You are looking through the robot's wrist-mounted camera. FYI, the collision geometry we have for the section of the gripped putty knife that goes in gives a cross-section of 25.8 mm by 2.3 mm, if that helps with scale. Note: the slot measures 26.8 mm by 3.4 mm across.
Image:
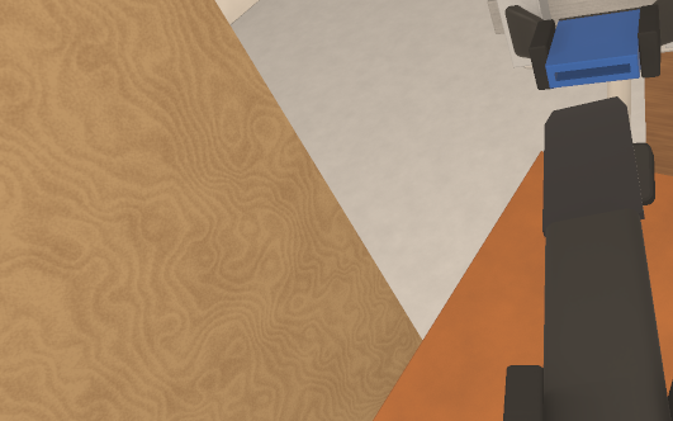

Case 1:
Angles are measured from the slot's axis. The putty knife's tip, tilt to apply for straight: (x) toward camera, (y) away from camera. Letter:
x

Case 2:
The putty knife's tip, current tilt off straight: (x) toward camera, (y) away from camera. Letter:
y

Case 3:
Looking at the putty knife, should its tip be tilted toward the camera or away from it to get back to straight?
toward

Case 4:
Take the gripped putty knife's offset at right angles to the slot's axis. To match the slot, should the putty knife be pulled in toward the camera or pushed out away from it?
Pushed out

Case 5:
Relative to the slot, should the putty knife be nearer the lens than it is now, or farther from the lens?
Farther

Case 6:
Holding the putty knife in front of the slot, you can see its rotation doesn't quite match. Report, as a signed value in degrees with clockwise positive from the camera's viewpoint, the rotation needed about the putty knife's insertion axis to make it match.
+3 degrees

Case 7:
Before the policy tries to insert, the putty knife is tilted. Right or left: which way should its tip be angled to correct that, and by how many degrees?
Right, 7 degrees
